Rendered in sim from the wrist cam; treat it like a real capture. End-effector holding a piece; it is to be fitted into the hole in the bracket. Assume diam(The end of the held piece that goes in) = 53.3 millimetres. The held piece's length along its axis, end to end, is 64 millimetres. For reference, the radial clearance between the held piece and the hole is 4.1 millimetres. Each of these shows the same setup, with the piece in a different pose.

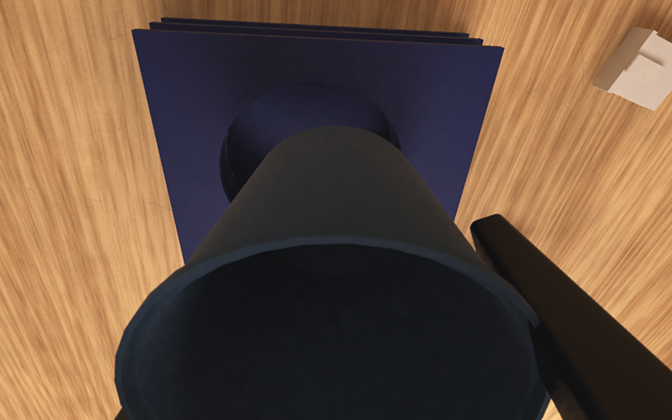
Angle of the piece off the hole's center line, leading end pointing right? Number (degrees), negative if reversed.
5
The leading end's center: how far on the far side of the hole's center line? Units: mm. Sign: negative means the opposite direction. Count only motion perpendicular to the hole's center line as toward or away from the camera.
5
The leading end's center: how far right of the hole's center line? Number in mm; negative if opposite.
6
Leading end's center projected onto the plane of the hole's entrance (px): x=331, y=184
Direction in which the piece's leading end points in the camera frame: [0.00, -0.50, 0.87]

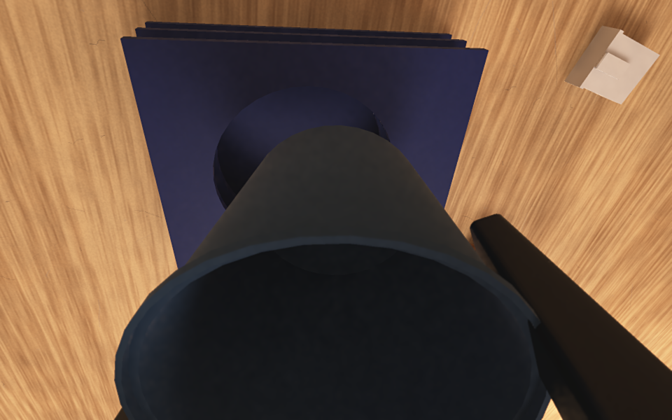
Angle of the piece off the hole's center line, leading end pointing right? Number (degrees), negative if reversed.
9
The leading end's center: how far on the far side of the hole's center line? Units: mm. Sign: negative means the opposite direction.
4
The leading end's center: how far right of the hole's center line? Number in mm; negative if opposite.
6
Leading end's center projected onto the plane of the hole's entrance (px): x=326, y=181
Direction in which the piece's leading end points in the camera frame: [0.00, -0.50, 0.87]

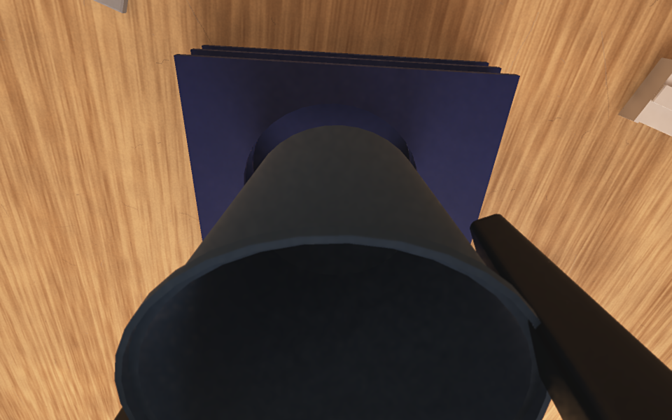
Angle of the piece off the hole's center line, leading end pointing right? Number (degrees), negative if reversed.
0
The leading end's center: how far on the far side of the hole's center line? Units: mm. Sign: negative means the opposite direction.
-2
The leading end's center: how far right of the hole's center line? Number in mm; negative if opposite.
2
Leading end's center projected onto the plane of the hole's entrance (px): x=336, y=185
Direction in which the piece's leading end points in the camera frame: [0.00, -0.50, 0.87]

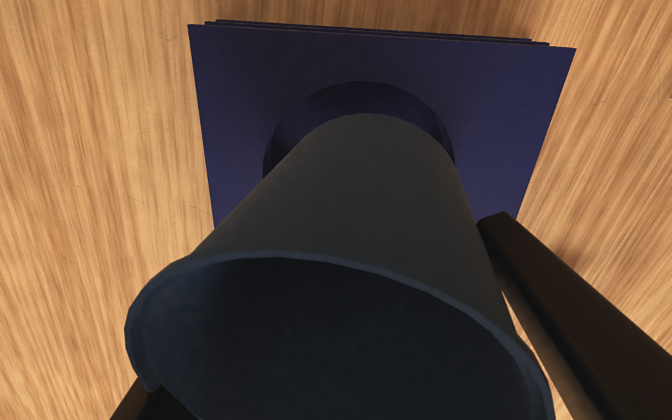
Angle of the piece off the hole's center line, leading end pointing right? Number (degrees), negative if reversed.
12
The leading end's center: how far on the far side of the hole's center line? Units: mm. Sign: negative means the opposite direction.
3
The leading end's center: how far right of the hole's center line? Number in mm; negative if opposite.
2
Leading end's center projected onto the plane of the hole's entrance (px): x=366, y=186
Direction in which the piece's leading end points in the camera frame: [0.19, -0.56, 0.81]

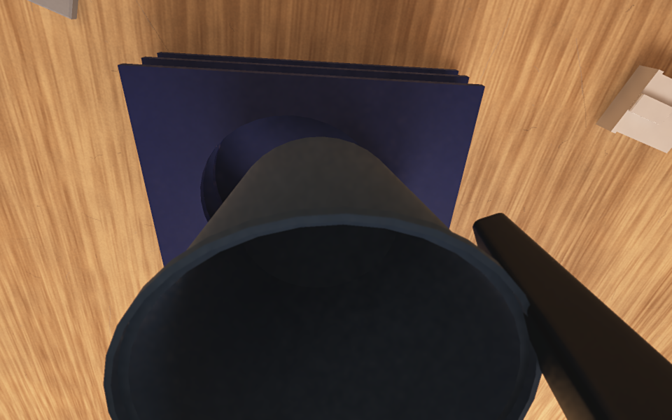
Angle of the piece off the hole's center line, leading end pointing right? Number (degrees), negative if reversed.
-3
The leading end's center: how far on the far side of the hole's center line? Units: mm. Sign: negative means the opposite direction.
-2
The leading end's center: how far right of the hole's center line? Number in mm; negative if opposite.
9
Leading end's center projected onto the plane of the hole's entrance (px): x=320, y=205
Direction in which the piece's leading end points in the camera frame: [-0.07, -0.43, 0.90]

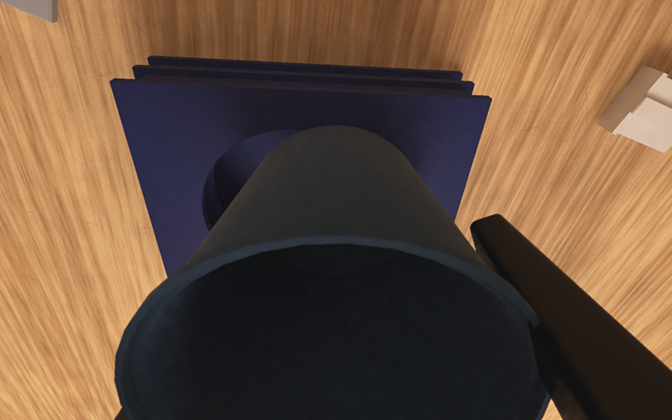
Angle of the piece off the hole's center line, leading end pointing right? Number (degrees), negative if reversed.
2
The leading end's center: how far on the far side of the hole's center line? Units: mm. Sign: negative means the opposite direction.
-8
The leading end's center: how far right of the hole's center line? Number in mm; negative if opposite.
13
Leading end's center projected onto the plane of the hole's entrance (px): x=334, y=197
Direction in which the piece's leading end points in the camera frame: [0.00, -0.50, 0.87]

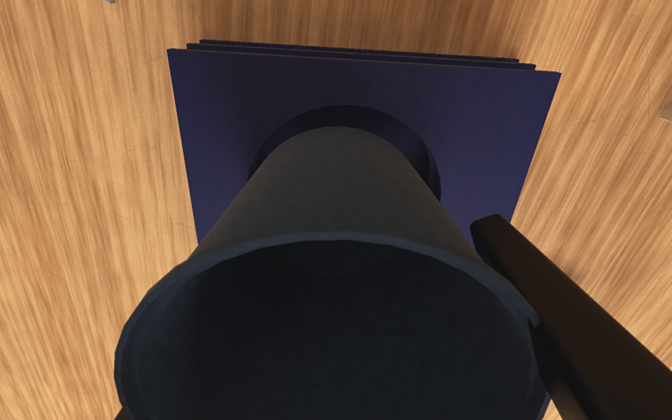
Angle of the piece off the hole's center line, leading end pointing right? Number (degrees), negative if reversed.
0
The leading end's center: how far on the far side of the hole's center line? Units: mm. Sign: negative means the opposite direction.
1
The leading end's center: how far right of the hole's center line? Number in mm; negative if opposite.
-2
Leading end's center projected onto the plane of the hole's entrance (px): x=336, y=205
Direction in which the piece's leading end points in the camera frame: [0.01, -0.49, 0.87]

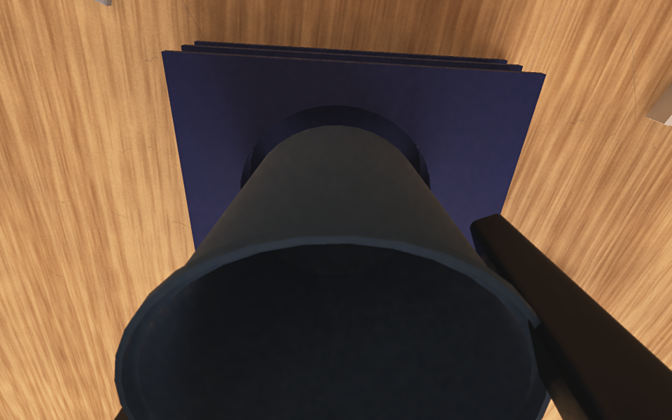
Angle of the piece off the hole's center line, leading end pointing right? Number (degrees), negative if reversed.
0
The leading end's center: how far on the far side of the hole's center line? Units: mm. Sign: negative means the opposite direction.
0
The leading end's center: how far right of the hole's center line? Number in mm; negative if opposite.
0
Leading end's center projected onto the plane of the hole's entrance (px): x=335, y=200
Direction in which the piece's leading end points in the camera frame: [0.00, -0.50, 0.87]
